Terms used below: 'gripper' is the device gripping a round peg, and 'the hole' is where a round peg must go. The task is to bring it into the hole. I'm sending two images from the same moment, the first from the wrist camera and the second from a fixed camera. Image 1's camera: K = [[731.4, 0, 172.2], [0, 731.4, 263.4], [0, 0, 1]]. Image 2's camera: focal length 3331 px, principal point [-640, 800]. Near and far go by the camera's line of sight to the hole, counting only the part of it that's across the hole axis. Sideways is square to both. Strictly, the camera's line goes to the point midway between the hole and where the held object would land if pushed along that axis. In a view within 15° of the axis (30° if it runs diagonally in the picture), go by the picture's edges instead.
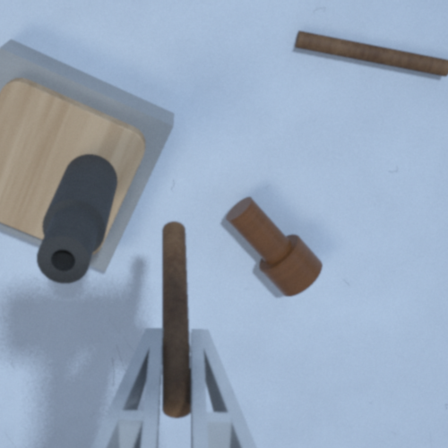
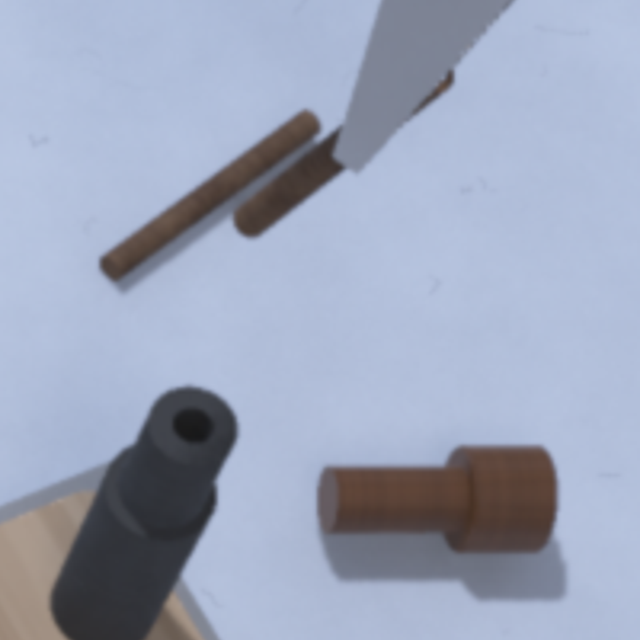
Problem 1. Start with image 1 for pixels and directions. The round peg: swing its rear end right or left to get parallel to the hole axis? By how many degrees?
Left, 5 degrees

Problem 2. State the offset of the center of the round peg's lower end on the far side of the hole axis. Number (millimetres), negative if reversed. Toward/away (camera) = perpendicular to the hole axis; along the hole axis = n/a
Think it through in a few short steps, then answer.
Image 1: leading end at [173, 230], hole at [63, 260]
Image 2: leading end at [249, 221], hole at [193, 425]
Let g be the gap along the axis, d the offset away from image 1's camera, and s the offset to the right in image 1
s ≈ 24.3 mm
In image 1 it looks -14.6 mm out along the axis: 0.46 g + 0.88 d - 0.13 s = -14.6
In image 2 it looks 29.8 mm out along the axis: 0.54 g - 0.36 d + 0.76 s = 29.8
Solving: g = 9.1 mm, d = -17.8 mm
=> -17.8

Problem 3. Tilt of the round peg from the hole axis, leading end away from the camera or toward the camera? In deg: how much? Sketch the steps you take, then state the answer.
Leading end at [173, 230]
30 mm back along its center line: [175, 327]
If it were straight, that would be at [171, 293]
The difference has a component of 35.5 px away from the camera
At about 4.48 px/mm, that's 35.5 / 4.48 = 7.9 mm
Its rear end leans asin(7.9 / 30) = 15° that way, so its leading end points toward the camera
=> Toward, 15 degrees
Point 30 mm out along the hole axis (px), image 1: [41, 322]
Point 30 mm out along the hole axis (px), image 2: [247, 316]
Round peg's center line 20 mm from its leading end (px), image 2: [319, 166]
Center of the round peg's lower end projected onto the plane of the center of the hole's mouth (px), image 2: [233, 255]
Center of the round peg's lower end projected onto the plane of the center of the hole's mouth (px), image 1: [174, 215]
